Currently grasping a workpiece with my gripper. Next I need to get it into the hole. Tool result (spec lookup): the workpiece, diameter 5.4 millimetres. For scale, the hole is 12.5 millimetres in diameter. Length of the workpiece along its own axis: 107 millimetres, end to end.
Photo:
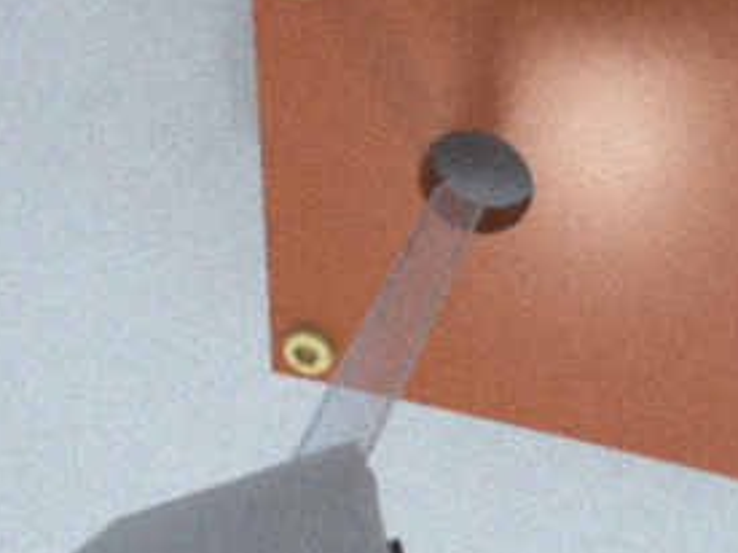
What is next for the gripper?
It's lined up and straight, so slide it straight in.
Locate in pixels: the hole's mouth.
[475, 183]
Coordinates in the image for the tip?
[458, 201]
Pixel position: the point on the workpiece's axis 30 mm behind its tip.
[374, 370]
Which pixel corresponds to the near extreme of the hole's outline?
[497, 136]
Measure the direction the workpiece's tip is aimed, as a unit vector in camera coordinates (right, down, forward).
[0.38, -0.68, 0.63]
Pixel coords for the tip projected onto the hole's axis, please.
[469, 194]
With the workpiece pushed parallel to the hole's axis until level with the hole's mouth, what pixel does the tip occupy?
[463, 190]
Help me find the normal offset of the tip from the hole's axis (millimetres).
2 mm
